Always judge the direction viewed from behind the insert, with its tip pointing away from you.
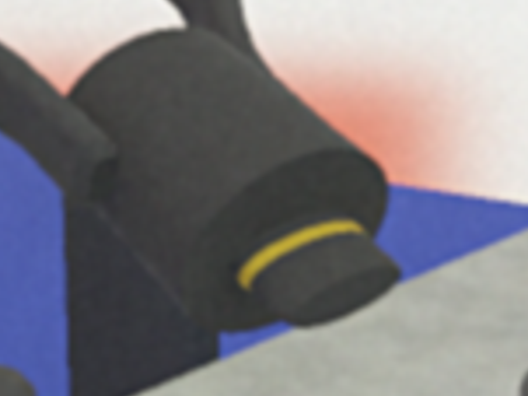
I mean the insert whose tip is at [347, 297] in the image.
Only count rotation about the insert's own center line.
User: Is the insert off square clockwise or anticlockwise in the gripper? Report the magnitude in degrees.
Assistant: clockwise, 10.6°
